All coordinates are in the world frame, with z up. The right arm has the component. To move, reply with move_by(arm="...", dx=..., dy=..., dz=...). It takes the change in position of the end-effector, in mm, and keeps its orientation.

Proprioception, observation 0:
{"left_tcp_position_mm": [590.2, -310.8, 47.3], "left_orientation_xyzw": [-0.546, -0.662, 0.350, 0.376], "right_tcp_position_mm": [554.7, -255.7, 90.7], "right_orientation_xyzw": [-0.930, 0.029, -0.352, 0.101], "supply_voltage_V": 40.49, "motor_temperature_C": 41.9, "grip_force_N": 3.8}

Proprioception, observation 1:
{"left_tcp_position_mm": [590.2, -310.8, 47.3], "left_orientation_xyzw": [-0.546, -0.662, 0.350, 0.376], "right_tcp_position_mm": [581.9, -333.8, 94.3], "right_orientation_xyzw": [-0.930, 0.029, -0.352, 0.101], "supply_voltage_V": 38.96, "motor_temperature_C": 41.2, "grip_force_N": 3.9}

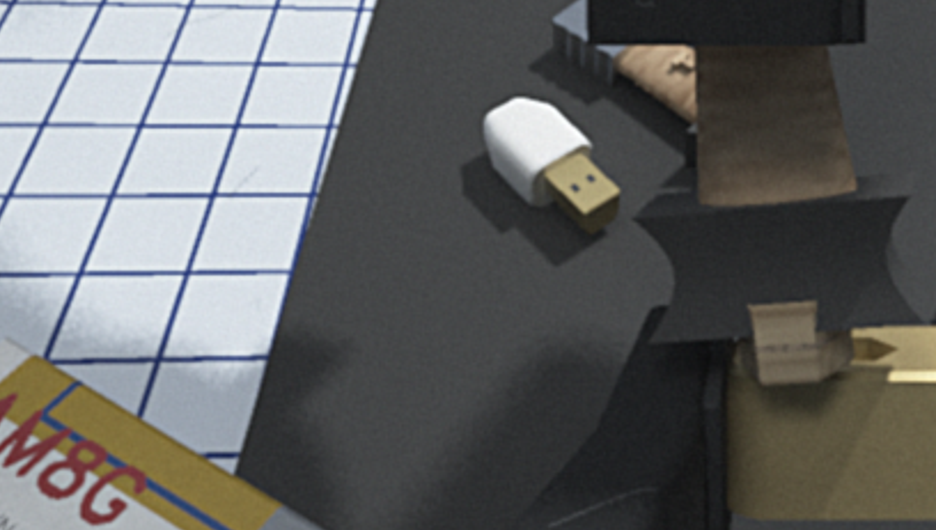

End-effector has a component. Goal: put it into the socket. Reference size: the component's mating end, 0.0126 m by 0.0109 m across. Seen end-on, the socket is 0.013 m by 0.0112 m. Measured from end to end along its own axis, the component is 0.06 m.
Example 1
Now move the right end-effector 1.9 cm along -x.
move_by(arm="right", dx=-19.0, dy=0.0, dz=0.0)
